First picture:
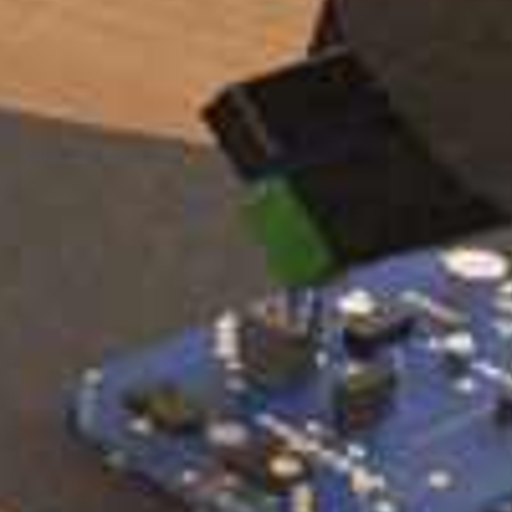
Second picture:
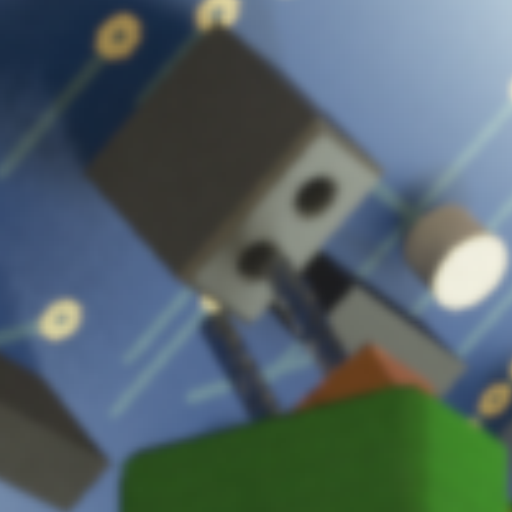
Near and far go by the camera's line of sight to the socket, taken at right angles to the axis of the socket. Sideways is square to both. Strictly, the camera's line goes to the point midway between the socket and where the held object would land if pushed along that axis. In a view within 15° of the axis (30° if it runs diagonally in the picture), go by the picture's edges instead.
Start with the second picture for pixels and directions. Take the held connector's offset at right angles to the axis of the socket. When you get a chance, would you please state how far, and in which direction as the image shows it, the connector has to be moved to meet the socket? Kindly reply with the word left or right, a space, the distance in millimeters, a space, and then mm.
right 3.1 mm
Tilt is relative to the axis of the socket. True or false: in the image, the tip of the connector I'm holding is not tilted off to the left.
True
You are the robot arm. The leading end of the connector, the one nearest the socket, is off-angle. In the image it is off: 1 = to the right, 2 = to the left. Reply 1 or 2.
1
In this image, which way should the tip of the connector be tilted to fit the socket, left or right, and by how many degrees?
Left, 9 degrees
